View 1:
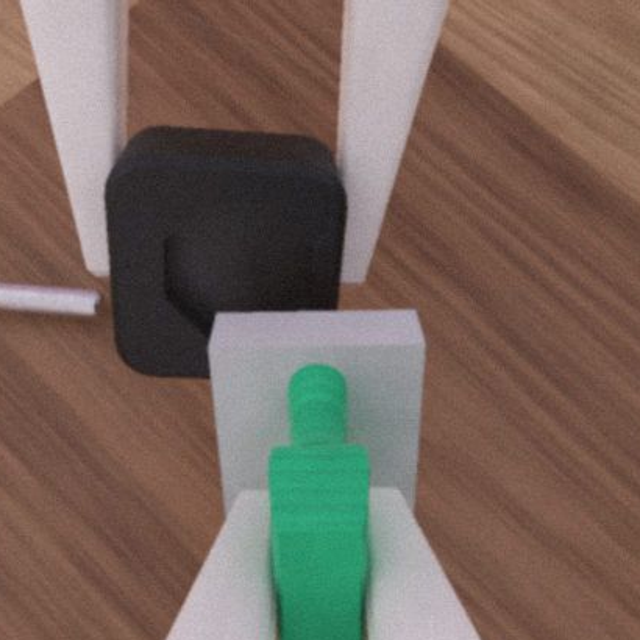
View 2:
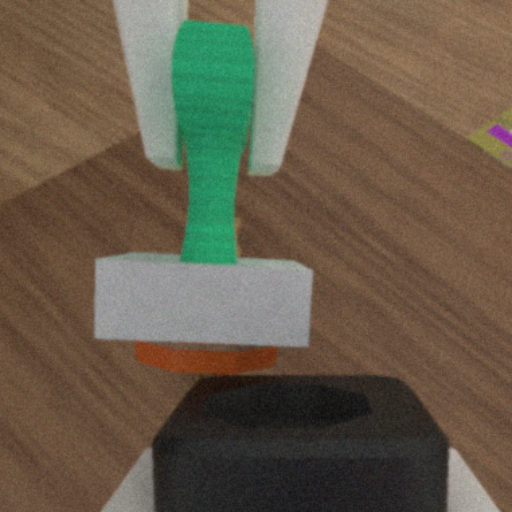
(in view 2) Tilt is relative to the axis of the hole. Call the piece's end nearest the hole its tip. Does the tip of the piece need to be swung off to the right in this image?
Yes.
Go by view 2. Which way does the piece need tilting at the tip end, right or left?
Right
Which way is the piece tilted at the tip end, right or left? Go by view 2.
Left
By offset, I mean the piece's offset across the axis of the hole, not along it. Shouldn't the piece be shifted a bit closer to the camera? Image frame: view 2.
Yes
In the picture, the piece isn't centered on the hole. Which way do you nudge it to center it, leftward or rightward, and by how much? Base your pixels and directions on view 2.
Rightward, 14.7 mm
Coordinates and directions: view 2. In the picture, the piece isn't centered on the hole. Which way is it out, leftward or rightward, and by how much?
Leftward, 14.7 mm
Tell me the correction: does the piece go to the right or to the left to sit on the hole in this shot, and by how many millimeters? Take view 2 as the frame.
To the right, 14.7 millimeters
